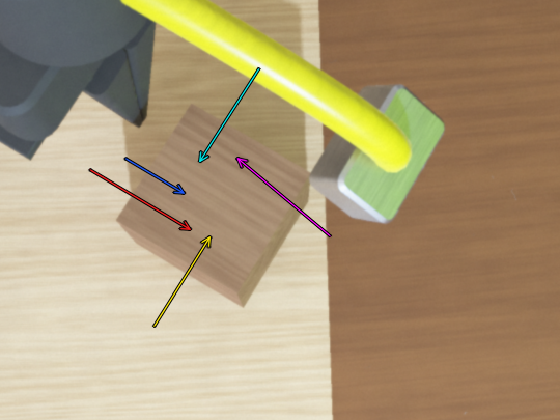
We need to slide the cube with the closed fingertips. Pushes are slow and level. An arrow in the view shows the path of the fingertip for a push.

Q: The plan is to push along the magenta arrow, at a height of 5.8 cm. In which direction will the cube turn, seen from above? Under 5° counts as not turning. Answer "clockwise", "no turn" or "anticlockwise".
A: anticlockwise
